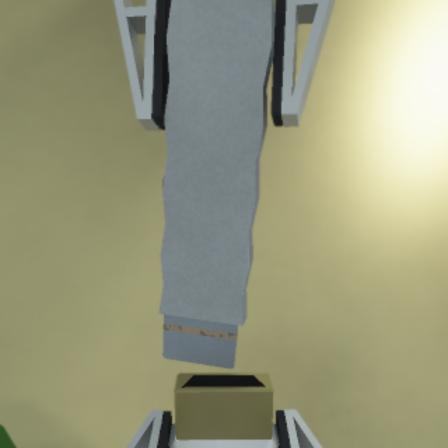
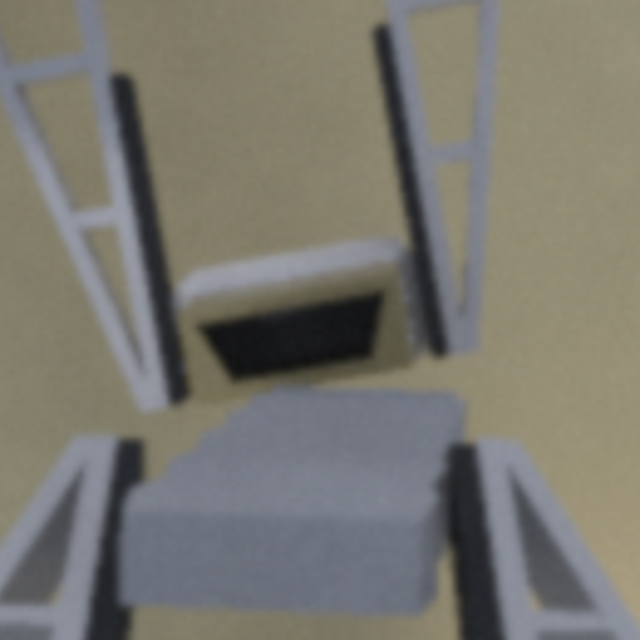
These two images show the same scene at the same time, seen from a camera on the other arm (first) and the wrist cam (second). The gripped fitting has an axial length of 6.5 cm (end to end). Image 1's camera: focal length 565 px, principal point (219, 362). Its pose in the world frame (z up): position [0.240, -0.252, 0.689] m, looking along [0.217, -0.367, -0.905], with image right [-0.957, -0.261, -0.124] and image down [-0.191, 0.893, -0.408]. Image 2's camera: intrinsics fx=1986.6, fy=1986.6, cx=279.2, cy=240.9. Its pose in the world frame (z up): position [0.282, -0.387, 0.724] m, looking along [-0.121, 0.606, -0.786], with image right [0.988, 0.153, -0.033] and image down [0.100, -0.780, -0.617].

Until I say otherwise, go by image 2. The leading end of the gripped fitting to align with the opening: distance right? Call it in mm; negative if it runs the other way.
-6.1
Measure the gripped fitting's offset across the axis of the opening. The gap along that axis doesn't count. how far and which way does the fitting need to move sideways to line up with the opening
6.1 mm left
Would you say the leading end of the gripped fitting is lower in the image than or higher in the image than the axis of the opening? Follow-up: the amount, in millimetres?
6.3 mm lower
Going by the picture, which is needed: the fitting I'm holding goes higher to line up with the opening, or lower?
higher
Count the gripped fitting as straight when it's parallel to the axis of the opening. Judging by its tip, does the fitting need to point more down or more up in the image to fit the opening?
up
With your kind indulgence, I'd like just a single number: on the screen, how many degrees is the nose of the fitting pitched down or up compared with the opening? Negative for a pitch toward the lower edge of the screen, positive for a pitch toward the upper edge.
-2.4°
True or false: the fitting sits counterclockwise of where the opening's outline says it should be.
False.
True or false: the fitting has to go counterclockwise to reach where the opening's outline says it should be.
True.
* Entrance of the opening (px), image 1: (223, 381)
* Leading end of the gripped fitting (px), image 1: (200, 359)
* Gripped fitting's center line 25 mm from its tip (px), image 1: (208, 243)
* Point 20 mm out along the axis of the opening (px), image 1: (223, 284)
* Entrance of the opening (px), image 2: (296, 339)
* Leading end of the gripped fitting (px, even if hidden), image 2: (367, 415)
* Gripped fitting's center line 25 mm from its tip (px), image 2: (340, 457)
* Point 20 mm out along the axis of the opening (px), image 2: (289, 372)
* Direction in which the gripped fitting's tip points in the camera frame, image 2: [0.12, -0.03, 0.99]
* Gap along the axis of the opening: 1.6 mm
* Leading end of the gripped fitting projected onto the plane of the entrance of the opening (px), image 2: (367, 412)
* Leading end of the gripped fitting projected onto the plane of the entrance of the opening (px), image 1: (200, 366)
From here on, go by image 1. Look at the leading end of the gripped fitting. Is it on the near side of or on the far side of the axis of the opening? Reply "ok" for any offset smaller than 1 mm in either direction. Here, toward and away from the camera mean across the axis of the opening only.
Far side
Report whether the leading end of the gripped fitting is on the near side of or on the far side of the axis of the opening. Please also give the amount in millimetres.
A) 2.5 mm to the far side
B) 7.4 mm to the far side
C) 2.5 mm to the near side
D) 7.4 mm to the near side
B
